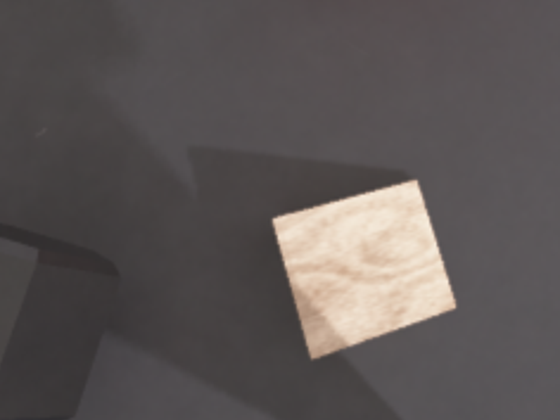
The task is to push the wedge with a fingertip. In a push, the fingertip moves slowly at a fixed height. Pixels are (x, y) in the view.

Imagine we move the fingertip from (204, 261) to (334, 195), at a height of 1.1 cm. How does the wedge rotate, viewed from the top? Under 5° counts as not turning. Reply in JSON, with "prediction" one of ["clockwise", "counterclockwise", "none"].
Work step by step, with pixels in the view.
In the view, it goes mostly right.
The center of mass is at (348, 269).
The push's line passes above the center of mass.
Pushing right, above the center of mass, turns it clockwise.
Answer: {"prediction": "clockwise"}
